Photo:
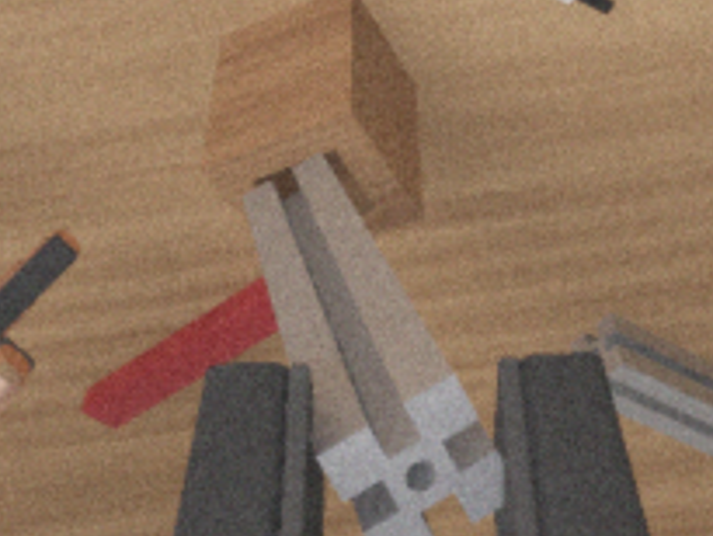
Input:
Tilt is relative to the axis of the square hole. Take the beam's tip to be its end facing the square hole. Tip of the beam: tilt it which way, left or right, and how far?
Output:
9.0° to the right
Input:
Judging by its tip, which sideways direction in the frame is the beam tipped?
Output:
Left
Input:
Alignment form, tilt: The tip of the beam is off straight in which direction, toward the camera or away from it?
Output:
The tip is off straight by 29.4° away from the camera.
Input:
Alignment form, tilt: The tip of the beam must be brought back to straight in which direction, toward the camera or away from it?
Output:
The tip must be brought back 29.4° toward the camera.
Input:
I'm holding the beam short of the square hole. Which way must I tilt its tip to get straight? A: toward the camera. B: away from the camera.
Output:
A
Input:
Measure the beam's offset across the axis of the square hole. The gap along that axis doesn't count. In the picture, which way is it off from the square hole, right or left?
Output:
left
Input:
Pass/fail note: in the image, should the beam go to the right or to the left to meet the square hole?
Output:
To the right
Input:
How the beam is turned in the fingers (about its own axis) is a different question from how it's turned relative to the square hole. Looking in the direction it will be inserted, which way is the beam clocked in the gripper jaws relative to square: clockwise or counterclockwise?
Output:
Counterclockwise
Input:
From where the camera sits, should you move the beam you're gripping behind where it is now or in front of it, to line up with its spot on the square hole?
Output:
Behind
